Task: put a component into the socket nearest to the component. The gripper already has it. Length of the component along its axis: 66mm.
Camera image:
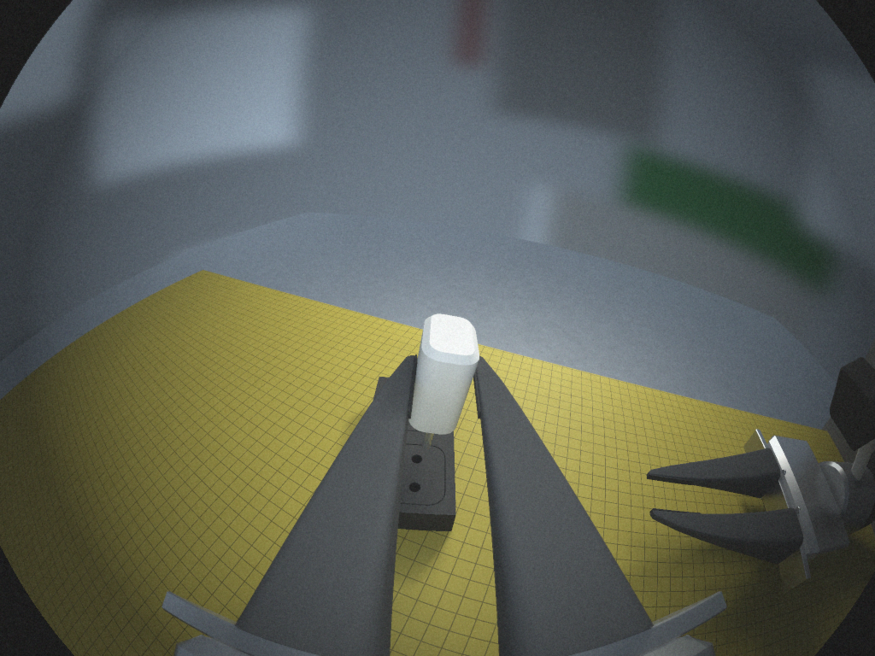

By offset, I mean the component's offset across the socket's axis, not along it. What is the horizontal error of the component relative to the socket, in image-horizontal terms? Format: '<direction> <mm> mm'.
right 5 mm
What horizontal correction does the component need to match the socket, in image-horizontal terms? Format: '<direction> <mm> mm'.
left 5 mm
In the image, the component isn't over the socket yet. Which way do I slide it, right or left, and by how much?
Left, 5 mm
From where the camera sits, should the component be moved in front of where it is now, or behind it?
in front
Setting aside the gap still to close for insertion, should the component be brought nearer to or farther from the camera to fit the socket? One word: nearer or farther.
nearer
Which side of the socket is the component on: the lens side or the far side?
the far side
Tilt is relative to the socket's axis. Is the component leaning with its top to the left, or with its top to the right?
Top to the right
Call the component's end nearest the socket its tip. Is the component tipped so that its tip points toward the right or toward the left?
Its tip points toward the left.
